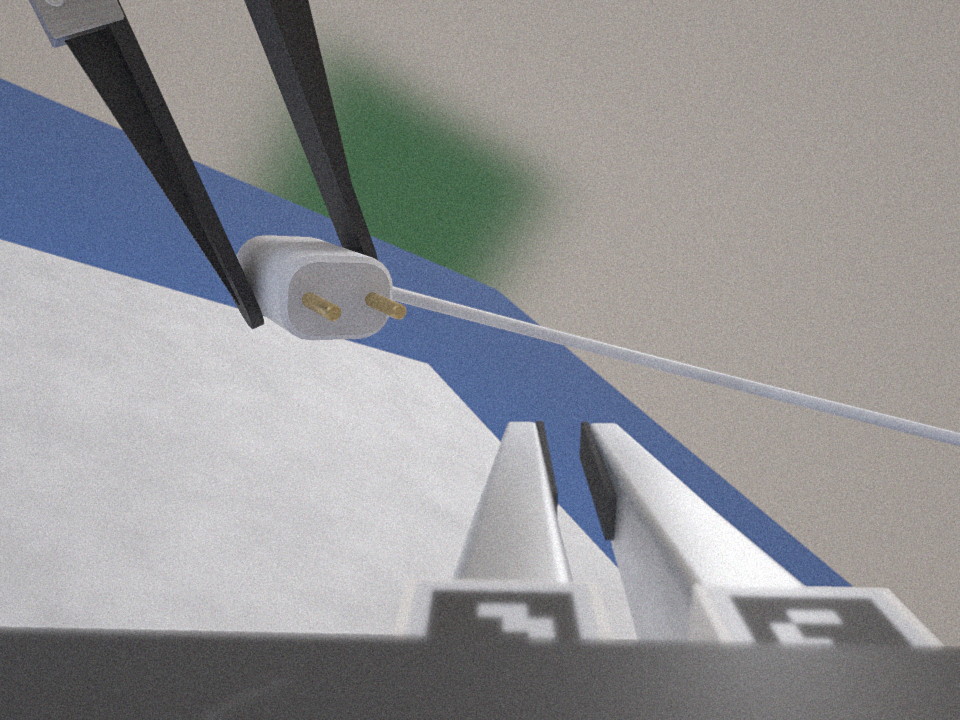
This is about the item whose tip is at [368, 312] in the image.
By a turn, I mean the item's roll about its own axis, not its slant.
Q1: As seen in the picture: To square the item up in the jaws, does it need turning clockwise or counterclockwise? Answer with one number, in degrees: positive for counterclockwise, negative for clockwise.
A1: 26
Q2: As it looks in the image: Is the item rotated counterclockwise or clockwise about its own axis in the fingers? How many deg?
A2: Clockwise, 26 degrees
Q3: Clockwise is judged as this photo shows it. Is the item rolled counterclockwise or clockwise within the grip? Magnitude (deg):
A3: Clockwise, 26 degrees
